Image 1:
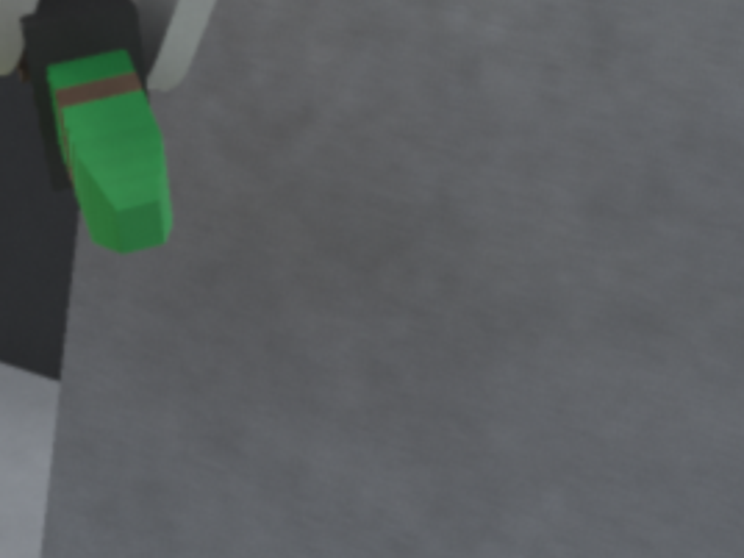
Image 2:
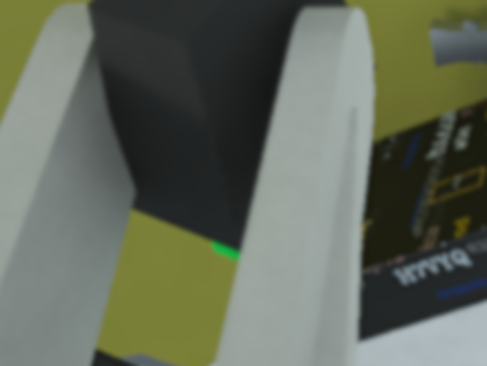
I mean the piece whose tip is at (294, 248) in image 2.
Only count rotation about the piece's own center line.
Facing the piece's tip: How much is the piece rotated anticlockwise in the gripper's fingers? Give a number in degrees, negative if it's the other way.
22.5

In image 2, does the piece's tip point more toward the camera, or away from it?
Away

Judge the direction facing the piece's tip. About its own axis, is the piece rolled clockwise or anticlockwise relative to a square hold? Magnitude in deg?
Anticlockwise, 22.5°

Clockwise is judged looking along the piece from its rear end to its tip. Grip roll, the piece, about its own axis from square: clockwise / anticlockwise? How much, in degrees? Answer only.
Clockwise, 22.5°
